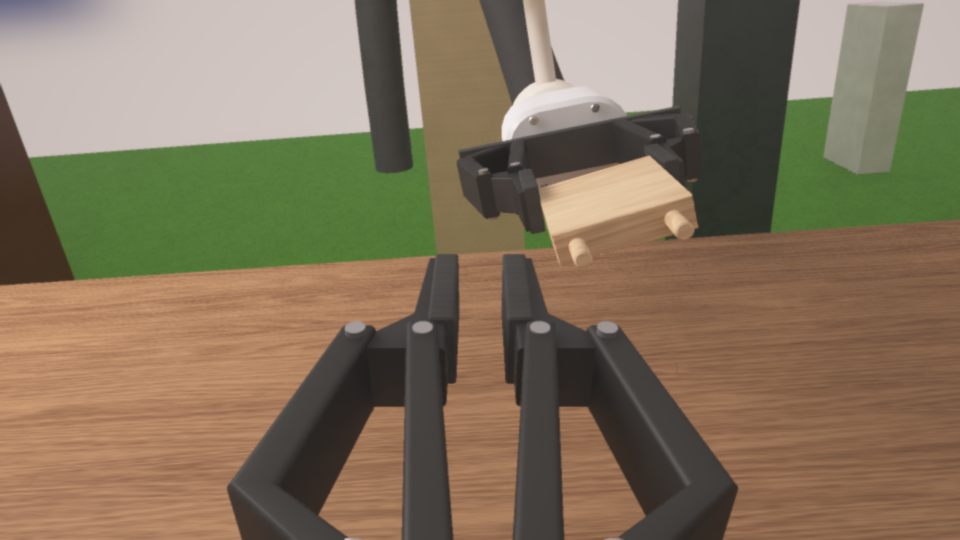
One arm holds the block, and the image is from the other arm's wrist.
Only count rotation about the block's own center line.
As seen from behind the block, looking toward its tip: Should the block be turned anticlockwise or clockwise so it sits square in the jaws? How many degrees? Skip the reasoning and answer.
anticlockwise, 6°

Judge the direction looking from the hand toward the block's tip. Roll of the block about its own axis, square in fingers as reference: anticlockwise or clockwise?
clockwise

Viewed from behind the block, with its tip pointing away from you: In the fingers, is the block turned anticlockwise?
no
